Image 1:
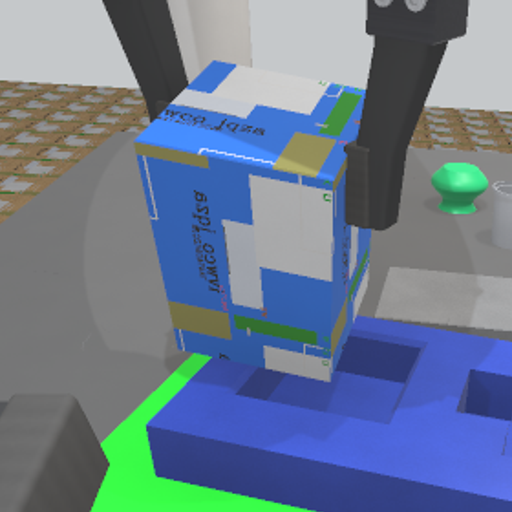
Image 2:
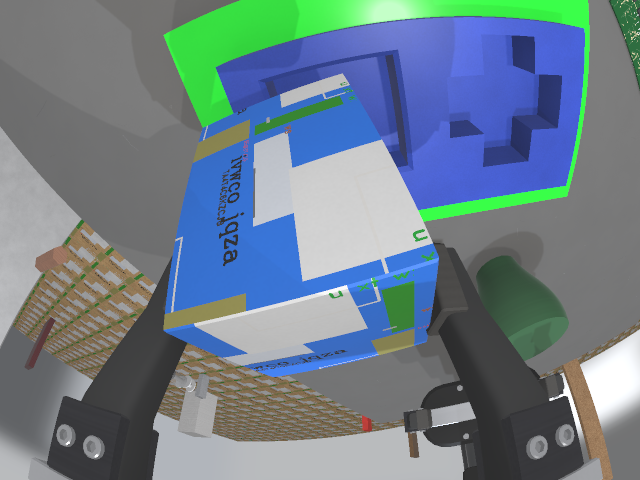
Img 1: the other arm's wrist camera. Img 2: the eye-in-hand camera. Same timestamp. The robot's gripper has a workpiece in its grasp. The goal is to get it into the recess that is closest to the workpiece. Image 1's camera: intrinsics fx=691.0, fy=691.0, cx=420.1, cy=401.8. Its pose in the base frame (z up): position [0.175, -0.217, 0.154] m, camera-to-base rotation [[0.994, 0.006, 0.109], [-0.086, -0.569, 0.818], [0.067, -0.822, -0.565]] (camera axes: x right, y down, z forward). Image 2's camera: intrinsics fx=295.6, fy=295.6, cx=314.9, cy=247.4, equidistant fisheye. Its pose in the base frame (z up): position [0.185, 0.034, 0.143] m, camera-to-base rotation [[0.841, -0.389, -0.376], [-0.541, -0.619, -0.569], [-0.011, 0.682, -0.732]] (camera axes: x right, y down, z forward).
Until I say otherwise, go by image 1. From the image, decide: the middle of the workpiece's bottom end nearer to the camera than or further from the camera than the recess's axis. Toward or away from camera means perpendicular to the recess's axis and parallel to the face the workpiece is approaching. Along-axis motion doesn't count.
further
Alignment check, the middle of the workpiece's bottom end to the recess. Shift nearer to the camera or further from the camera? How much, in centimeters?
0.66 cm nearer
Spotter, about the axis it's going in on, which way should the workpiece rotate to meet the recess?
Clockwise
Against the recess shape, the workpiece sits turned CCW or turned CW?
CCW
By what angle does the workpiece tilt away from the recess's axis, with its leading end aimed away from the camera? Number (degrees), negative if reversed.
14
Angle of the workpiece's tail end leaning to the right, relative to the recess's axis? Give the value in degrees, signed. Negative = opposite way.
0
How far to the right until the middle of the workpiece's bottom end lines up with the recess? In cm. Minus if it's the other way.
1.86
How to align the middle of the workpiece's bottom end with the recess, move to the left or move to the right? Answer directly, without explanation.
right
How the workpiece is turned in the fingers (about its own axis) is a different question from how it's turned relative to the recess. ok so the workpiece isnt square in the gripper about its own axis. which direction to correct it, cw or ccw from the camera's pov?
cw
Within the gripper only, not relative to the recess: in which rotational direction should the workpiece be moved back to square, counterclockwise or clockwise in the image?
Clockwise
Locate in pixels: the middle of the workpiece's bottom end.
[279, 316]
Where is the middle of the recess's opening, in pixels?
[334, 365]
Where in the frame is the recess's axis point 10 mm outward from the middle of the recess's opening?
[334, 340]
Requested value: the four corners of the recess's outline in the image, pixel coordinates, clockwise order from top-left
[293, 321], [421, 343], [384, 420], [233, 390]
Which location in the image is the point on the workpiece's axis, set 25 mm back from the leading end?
[275, 257]
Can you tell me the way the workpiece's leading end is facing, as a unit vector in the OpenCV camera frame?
[-0.11, 0.66, 0.74]
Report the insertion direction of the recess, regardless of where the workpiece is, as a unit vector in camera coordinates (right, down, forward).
[-0.07, 0.82, 0.57]
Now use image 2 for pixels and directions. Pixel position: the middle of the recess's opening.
[342, 125]
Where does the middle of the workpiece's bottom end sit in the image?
[295, 153]
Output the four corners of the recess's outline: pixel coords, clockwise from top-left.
[264, 83], [393, 54], [409, 167], [300, 188]
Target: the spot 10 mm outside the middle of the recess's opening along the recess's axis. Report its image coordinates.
[344, 134]
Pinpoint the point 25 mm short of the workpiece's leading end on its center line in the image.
[302, 198]
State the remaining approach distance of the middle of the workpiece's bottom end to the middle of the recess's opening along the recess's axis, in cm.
1.62 cm
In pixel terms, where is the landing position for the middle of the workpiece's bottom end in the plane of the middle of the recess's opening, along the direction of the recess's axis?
[297, 137]
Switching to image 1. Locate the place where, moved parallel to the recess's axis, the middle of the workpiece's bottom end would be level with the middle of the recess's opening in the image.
[281, 356]
